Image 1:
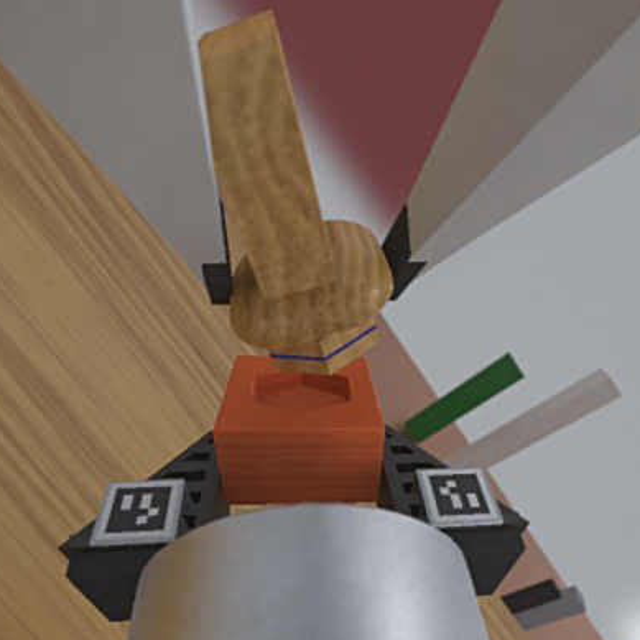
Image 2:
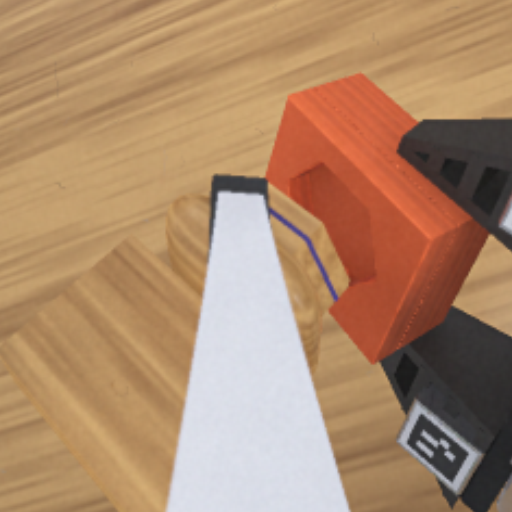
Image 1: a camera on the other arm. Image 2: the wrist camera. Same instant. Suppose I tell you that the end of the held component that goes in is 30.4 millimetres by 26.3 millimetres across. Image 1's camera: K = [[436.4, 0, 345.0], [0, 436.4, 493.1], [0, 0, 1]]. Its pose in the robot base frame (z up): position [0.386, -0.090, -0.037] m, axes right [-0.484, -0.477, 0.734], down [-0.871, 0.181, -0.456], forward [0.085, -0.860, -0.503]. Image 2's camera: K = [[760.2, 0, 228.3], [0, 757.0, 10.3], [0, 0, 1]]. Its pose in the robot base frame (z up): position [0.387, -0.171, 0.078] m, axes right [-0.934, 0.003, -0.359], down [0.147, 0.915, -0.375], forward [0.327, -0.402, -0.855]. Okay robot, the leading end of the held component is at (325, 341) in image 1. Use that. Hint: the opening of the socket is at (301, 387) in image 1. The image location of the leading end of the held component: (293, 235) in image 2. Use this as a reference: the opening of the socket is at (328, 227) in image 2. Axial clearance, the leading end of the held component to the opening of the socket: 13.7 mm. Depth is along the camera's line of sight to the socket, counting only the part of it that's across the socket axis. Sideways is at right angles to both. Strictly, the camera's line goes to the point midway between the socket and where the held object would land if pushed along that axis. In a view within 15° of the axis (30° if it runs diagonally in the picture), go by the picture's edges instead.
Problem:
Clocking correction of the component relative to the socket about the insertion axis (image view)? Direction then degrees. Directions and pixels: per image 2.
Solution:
CW 2 deg
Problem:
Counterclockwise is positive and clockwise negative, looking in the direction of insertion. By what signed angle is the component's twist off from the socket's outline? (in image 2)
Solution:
+2°
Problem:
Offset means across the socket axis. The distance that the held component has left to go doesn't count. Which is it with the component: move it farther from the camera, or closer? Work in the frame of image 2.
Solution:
Move it farther from the camera, 6.8 mm.
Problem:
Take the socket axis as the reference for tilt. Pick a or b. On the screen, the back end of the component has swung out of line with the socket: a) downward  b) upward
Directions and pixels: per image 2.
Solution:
a
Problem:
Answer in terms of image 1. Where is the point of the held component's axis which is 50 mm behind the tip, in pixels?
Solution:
(248, 87)
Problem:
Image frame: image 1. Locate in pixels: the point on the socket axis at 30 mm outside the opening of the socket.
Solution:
(297, 269)
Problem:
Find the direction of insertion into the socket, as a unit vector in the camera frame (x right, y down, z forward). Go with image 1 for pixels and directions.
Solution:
[-0.04, 0.78, 0.63]
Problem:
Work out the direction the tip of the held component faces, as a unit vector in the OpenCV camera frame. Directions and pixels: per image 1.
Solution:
[0.22, 0.59, 0.77]
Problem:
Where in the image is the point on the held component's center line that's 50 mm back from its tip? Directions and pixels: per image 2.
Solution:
(105, 424)
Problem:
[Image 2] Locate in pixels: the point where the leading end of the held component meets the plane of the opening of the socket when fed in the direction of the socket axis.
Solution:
(342, 214)
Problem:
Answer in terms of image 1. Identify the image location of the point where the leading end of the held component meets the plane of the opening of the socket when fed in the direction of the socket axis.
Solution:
(324, 390)
